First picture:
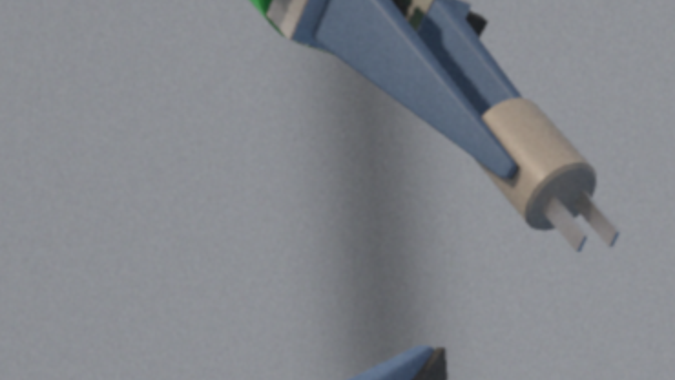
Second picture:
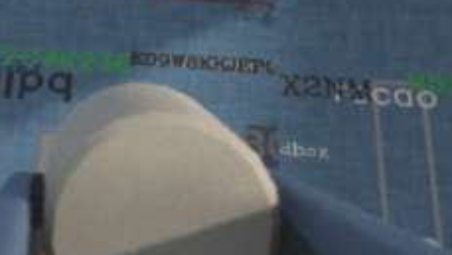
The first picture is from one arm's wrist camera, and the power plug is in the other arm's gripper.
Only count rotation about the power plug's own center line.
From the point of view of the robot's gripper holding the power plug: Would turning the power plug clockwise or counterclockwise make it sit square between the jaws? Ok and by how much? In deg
Counterclockwise, 15 degrees
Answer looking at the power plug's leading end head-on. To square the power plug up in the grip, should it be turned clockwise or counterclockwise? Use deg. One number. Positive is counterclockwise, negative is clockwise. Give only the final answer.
-15
